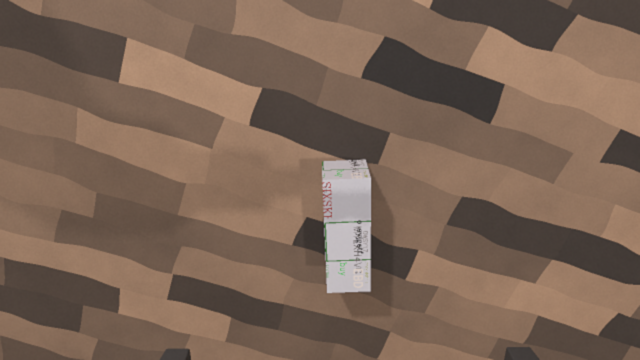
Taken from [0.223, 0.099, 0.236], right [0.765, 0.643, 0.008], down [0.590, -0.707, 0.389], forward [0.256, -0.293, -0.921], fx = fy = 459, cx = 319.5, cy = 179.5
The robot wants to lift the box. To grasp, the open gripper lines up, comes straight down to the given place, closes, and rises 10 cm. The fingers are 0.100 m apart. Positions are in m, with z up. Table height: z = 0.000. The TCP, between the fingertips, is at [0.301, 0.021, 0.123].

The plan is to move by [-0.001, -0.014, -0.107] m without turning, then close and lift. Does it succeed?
Yes.

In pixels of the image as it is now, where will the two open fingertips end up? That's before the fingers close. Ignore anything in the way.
[223, 226] and [408, 226]

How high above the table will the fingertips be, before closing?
0.017 m
